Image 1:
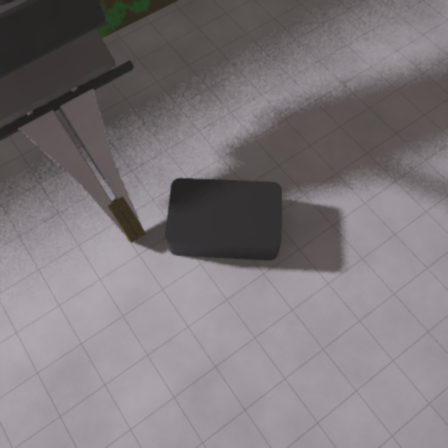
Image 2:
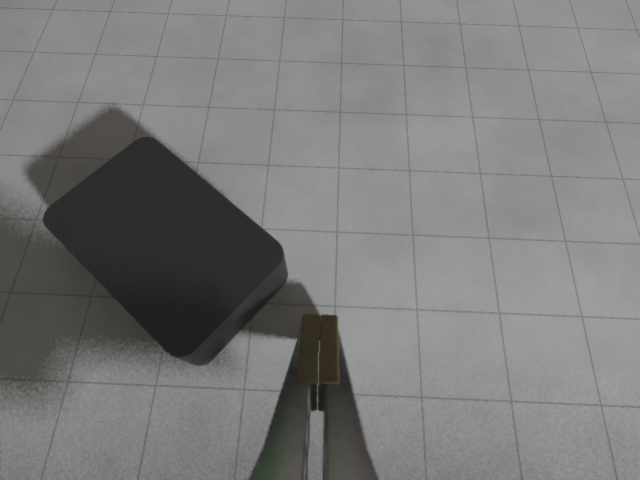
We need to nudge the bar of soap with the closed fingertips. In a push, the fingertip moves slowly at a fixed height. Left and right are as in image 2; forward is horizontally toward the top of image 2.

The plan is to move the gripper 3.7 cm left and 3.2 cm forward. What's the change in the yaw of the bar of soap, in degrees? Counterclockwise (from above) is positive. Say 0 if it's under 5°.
13

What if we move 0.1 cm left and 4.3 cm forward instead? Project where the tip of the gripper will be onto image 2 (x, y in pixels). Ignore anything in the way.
(316, 230)

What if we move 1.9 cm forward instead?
(319, 283)

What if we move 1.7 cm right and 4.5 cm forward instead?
(357, 225)

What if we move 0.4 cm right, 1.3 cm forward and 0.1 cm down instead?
(328, 296)

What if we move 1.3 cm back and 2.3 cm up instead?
(320, 353)
